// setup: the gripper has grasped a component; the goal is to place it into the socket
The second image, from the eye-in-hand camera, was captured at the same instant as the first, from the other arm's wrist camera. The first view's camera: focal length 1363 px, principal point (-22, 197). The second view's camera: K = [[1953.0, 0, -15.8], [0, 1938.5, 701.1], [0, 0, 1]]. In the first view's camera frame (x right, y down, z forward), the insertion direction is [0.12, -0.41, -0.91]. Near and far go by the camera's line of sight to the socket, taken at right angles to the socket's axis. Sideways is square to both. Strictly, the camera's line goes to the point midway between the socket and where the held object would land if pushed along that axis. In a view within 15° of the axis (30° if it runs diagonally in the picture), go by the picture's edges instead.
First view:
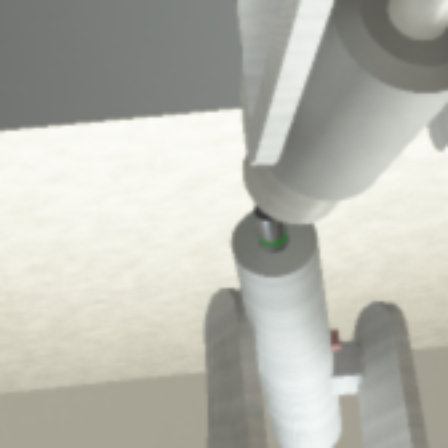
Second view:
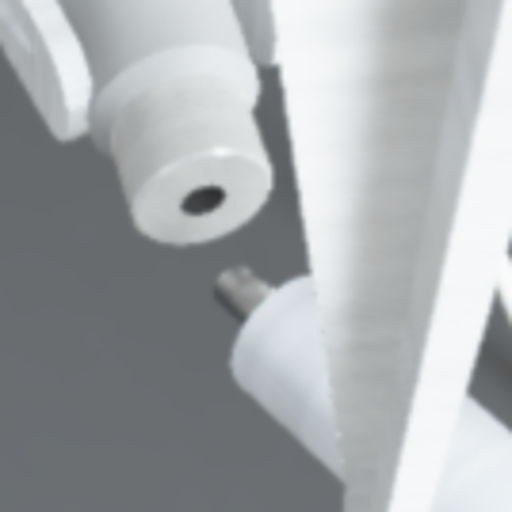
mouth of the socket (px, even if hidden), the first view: (291, 178)
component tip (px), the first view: (268, 208)
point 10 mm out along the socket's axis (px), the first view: (266, 210)
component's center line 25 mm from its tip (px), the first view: (284, 302)
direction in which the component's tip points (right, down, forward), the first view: [-0.26, -0.55, -0.79]
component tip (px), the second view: (230, 283)
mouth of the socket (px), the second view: (203, 200)
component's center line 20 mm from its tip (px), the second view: (377, 415)
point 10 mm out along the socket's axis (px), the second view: (232, 290)
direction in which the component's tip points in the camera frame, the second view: [-0.54, -0.66, 0.53]
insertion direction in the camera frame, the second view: [-0.21, -0.89, 0.40]
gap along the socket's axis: 9.3 mm
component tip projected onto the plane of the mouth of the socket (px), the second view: (203, 200)
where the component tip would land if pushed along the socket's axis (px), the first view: (291, 178)

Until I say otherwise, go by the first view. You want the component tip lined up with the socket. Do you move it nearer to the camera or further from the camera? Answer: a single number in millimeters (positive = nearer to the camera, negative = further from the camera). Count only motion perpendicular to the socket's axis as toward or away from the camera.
0.0

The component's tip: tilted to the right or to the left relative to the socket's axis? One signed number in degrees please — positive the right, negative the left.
-24

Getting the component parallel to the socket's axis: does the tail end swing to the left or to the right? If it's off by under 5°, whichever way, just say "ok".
left
